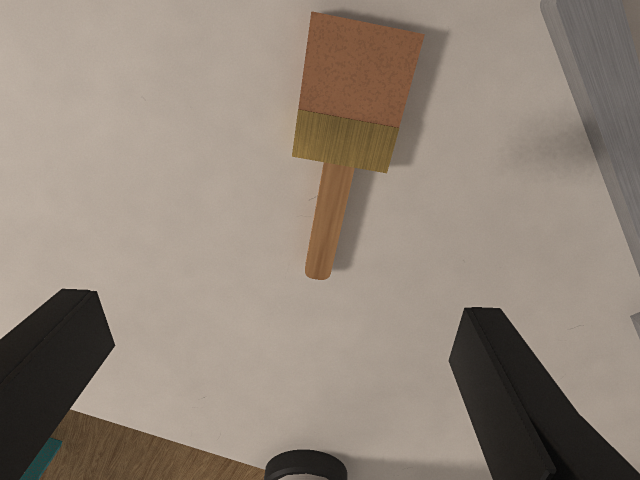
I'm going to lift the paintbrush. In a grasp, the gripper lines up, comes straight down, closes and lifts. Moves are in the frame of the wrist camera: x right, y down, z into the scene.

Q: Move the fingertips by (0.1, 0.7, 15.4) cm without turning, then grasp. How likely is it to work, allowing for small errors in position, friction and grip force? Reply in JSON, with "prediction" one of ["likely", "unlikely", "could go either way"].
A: {"prediction": "unlikely"}

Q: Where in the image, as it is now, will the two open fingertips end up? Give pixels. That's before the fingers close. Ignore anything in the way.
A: (241, 279) and (373, 285)

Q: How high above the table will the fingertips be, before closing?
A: 1.0 cm
